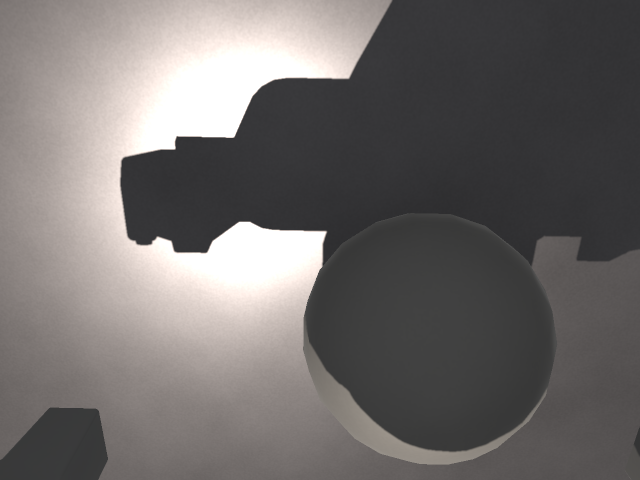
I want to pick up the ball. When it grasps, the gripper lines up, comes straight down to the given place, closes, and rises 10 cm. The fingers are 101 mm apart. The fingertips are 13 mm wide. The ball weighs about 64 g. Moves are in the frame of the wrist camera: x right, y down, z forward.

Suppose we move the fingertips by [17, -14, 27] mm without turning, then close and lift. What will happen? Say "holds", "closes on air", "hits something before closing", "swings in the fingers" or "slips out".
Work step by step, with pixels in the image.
Open fingertips: [217, 336] and [636, 345]
Their height above the table: 31 mm
Way in: clear.
The fingers overlap it by 27 mm from their tips.
Width at the pads: 57 mm
Once gripped, the pads press on it about 10° from head-on.
Weight: about 64 g
Center of mass: [423, 333], 2 mm horizontally from the middle of where it's gripped
The pads can hold that.
Answer: holds

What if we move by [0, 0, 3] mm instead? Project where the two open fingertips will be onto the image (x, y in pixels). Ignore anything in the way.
[110, 429] and [622, 439]

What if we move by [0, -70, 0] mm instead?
[106, 66] and [635, 77]
